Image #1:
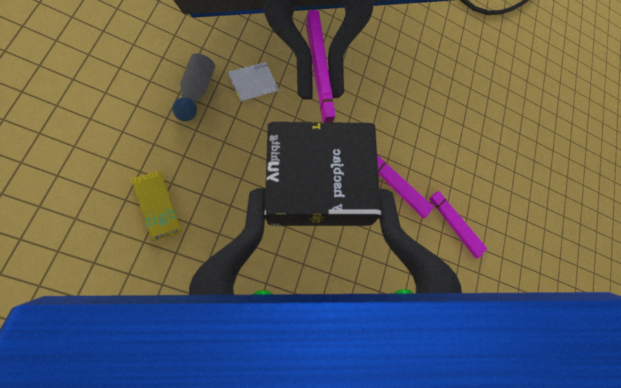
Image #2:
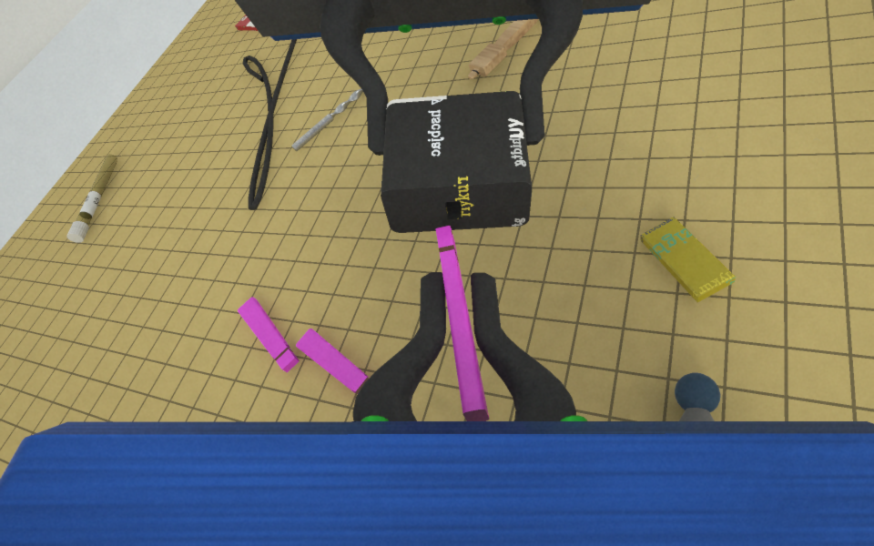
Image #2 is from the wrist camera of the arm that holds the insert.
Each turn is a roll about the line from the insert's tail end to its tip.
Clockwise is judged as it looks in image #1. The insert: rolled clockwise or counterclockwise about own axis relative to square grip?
clockwise
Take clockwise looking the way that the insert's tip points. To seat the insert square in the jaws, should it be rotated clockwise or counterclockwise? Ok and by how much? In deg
clockwise, 12°
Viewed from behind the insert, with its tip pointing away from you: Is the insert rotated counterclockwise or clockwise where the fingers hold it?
counterclockwise
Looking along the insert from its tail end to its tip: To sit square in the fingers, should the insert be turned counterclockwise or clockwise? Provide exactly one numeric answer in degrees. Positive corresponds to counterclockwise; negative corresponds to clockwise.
-12
